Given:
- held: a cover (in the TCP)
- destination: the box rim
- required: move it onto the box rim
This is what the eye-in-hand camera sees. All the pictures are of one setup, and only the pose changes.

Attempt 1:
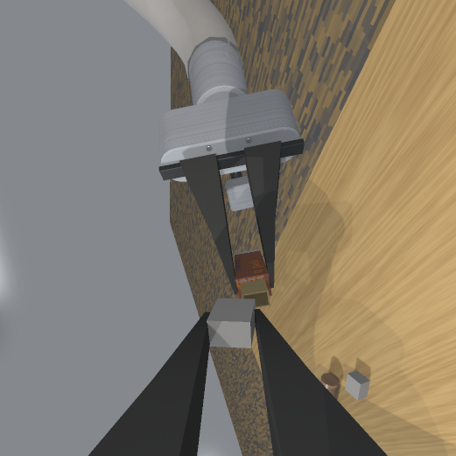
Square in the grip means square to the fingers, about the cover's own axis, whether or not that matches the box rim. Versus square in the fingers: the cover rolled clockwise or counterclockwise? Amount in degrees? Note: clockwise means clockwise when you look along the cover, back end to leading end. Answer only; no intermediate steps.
0°

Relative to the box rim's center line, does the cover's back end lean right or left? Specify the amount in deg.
left, 10°

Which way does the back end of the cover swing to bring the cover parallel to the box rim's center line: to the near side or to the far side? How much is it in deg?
near side, 1°

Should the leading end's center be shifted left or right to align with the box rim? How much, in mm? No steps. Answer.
right, 12.6 mm

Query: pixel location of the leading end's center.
(237, 310)

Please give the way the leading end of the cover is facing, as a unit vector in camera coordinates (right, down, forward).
[0.14, -0.42, 0.90]

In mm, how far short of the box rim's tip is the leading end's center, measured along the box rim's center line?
14.2 mm

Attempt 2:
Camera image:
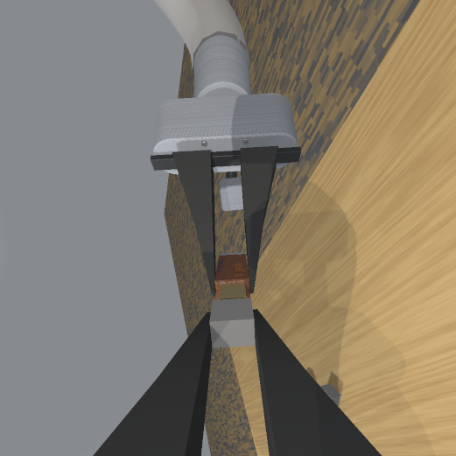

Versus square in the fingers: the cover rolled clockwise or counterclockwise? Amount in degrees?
0°

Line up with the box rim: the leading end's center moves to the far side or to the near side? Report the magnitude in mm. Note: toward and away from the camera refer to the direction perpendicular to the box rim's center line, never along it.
0.0 mm

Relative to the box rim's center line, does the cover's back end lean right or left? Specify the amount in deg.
0°

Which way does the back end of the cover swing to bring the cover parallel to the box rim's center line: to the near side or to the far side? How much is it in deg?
0°

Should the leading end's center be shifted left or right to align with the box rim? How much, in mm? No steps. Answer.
0.0 mm

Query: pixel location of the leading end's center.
(232, 310)

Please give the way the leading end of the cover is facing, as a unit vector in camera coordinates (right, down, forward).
[-0.02, -0.39, 0.92]

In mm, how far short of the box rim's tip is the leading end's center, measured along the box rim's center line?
8.8 mm

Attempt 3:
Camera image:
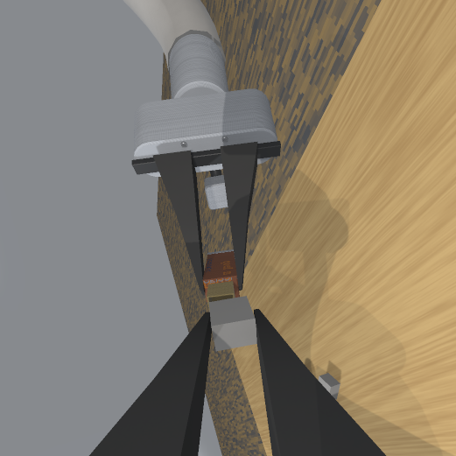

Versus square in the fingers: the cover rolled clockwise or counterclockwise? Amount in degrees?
counterclockwise, 4°

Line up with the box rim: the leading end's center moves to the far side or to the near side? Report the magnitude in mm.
far side, 0.5 mm

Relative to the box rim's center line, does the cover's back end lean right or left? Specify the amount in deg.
right, 5°

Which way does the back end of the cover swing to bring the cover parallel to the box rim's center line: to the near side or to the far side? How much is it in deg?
near side, 2°

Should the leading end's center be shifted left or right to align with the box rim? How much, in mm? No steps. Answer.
left, 4.9 mm

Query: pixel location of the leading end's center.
(229, 310)

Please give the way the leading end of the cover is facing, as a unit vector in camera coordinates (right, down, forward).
[-0.14, -0.42, 0.90]

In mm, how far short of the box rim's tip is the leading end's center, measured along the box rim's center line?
12.3 mm

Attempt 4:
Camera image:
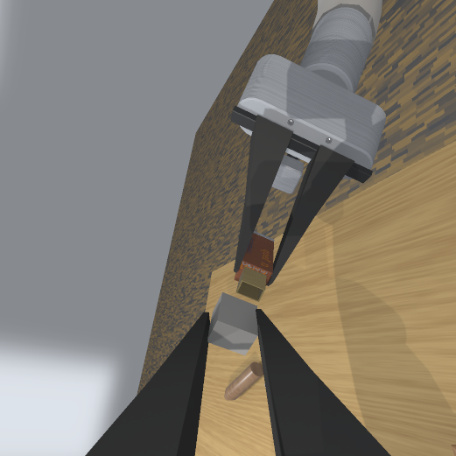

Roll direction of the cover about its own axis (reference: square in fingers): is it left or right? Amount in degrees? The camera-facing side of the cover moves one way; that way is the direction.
right, 27°

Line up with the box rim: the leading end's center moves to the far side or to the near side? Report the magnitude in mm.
far side, 1.3 mm

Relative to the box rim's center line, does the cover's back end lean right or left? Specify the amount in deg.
right, 5°

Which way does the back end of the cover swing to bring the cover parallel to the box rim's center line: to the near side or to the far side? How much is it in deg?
near side, 1°

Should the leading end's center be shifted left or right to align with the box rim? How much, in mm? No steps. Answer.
right, 7.5 mm

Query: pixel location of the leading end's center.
(234, 308)

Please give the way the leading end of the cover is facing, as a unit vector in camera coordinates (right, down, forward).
[0.04, -0.54, 0.84]

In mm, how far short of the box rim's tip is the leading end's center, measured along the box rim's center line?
26.2 mm

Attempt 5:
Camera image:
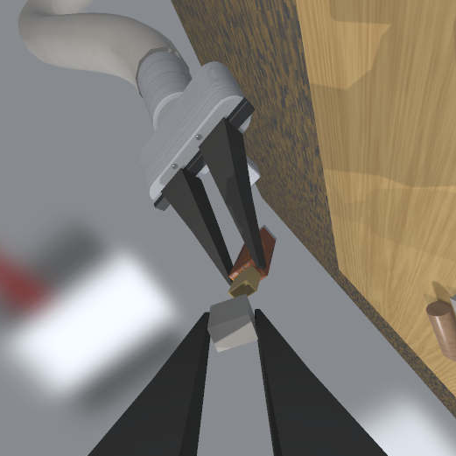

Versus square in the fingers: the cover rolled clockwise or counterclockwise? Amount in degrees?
counterclockwise, 17°

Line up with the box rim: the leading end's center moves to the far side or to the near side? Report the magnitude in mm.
far side, 2.3 mm

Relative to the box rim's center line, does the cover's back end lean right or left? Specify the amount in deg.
right, 9°

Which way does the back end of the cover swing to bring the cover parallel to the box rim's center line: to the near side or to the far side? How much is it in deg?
far side, 14°

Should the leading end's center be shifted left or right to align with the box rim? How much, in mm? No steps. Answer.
right, 1.6 mm

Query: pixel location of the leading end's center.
(232, 310)

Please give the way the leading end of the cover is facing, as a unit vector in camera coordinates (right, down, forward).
[-0.02, -0.39, 0.92]

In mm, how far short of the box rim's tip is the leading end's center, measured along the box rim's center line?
25.8 mm

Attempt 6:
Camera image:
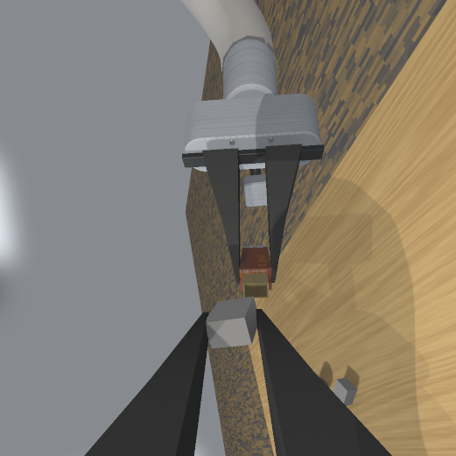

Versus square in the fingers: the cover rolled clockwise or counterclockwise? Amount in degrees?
counterclockwise, 11°

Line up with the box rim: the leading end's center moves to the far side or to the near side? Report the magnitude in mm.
near side, 2.4 mm

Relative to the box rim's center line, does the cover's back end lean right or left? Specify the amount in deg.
left, 10°

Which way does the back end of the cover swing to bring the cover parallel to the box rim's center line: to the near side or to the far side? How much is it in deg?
near side, 1°

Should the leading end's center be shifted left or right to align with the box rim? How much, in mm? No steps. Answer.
right, 10.3 mm

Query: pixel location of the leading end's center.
(238, 310)

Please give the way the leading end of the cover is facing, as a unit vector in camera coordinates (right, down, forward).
[0.21, -0.39, 0.89]

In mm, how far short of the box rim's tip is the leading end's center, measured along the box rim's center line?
26.5 mm
